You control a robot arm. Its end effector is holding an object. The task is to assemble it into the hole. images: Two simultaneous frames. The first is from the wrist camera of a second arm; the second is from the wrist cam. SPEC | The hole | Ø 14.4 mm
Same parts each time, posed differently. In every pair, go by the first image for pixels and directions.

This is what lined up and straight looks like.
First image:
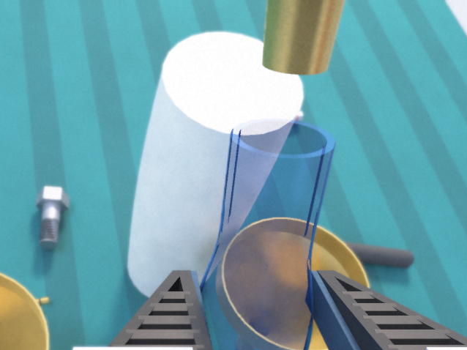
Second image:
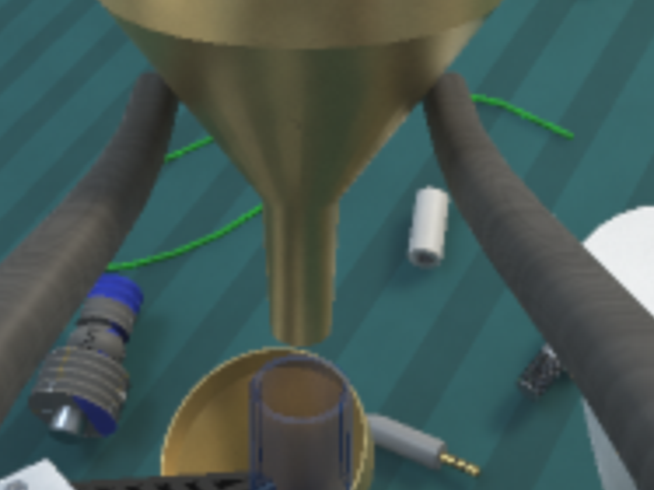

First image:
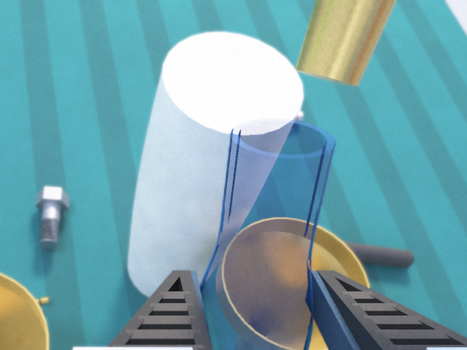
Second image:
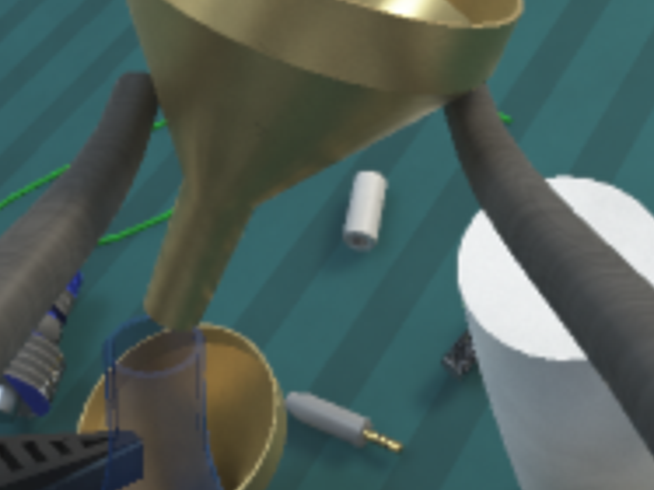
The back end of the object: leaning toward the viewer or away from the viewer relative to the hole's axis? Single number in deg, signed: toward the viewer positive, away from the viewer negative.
-18
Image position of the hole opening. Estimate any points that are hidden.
(282, 136)
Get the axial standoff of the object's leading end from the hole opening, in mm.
10

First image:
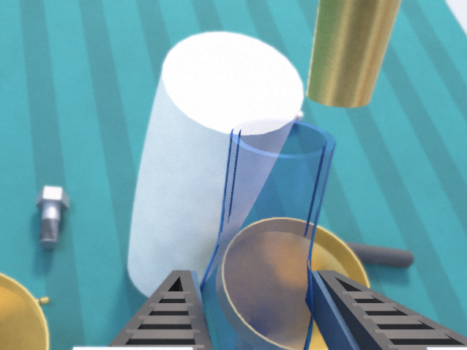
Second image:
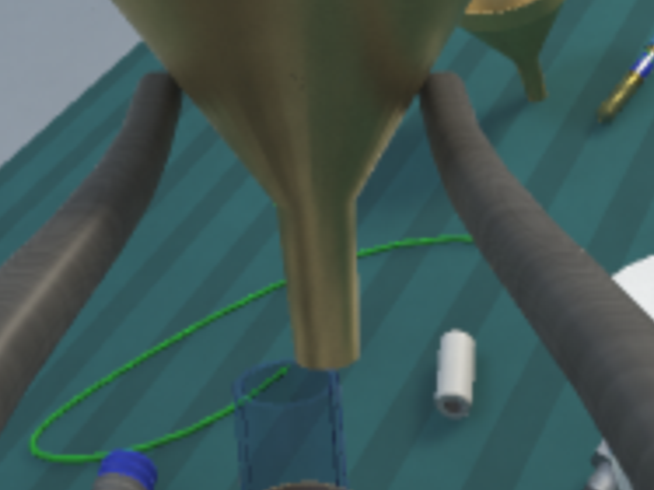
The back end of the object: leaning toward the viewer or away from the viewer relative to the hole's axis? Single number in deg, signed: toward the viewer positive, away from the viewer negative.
0
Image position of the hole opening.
(282, 136)
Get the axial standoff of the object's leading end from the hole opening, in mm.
6
